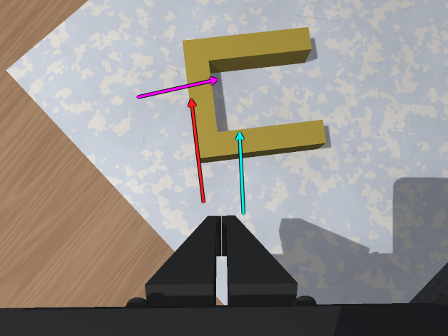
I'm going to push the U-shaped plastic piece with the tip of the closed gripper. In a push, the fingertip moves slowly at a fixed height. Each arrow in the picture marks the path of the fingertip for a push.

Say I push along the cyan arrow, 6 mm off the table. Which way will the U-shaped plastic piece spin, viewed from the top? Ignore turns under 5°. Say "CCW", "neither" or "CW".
neither
